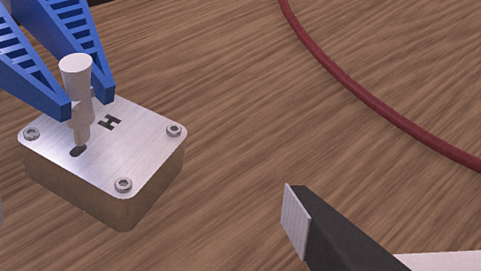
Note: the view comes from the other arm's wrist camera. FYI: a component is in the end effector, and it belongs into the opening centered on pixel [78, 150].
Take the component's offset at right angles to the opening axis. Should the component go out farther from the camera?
Yes
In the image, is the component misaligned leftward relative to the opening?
No
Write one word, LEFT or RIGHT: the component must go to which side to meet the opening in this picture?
LEFT
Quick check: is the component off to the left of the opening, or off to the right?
It's off to the right.
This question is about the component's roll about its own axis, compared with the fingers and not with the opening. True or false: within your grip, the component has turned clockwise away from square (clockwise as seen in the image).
False
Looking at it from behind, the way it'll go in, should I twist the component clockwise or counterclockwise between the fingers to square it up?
clockwise
